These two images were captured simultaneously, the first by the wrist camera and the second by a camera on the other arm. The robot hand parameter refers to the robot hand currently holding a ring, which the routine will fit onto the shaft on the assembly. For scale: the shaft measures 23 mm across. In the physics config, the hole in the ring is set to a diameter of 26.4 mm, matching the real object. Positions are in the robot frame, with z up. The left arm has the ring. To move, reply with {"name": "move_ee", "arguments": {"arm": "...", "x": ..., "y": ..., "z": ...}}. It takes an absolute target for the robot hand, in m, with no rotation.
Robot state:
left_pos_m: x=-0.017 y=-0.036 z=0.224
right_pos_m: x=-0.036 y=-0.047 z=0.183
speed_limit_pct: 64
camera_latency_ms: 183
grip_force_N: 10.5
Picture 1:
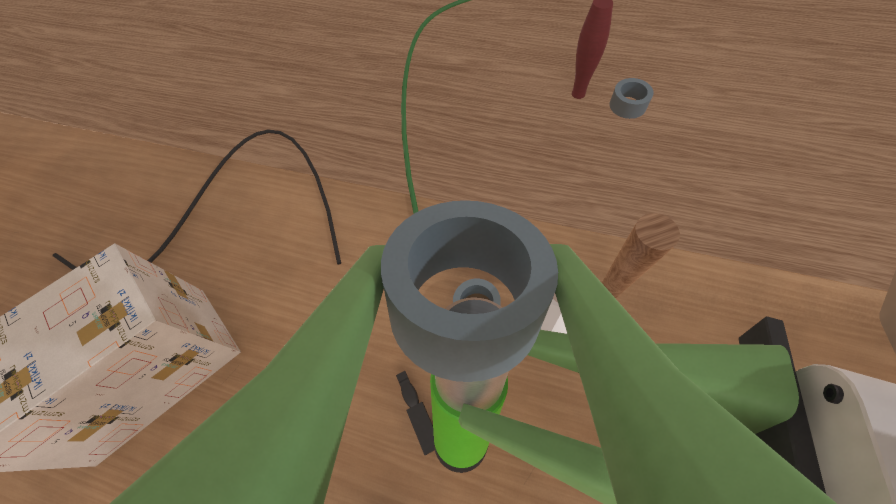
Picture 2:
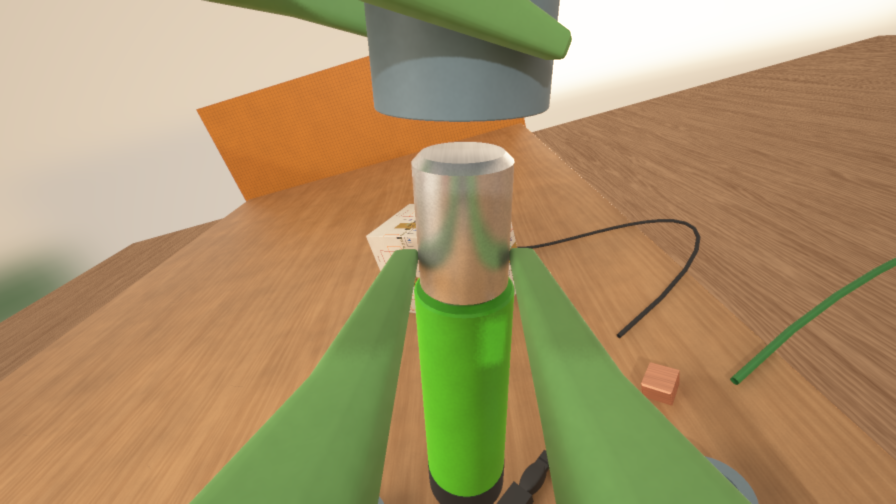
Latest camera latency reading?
183 ms

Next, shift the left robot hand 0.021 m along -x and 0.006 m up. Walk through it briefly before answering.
Now at x=-0.017 y=-0.036 z=0.224
Move by x=-0.021 y=0.000 z=0.006
x: -0.017 - 0.021 = -0.038
y: -0.036 + 0.000 = -0.036
z: 0.224 + 0.006 = 0.230
So: {"name": "move_ee", "arguments": {"arm": "left", "x": -0.038, "y": -0.036, "z": 0.230}}
